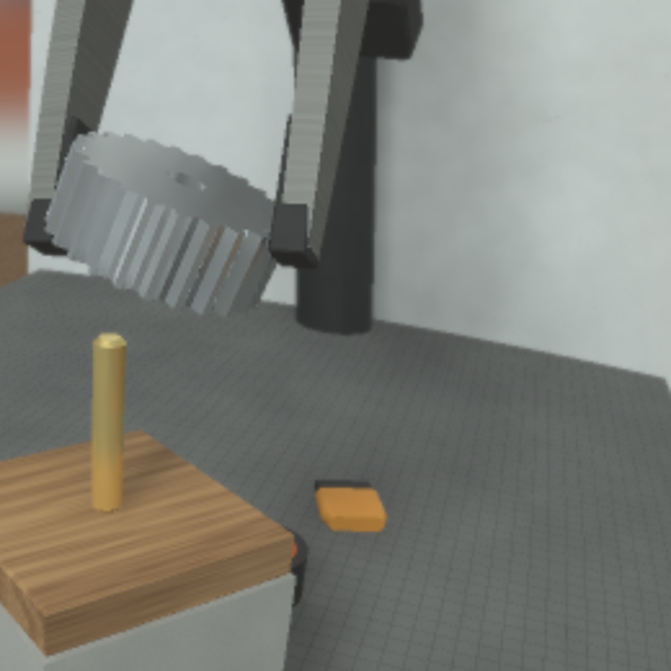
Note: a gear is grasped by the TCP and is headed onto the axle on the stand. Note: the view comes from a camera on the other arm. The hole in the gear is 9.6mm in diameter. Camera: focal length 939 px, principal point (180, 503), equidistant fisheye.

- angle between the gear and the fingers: 38°
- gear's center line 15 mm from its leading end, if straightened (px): (156, 195)
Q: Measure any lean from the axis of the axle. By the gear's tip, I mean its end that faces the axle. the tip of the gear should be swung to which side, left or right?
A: right
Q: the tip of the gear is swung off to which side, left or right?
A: left
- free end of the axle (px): (109, 336)
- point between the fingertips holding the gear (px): (163, 253)
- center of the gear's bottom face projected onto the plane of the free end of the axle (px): (151, 329)
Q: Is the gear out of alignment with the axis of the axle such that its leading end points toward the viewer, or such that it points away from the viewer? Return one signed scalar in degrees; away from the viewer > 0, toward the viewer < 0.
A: 9
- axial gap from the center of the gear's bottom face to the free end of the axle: 19 mm
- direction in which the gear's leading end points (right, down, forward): [-0.37, 0.75, 0.55]
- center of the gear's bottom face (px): (154, 255)
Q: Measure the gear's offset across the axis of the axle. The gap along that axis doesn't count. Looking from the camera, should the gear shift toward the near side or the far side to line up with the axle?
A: Near side
